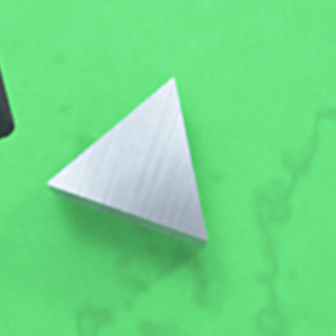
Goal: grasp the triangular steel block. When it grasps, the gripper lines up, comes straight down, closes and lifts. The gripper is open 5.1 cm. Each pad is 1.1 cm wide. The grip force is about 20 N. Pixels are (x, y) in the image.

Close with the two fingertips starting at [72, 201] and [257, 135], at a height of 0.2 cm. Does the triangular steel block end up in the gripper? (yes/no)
no
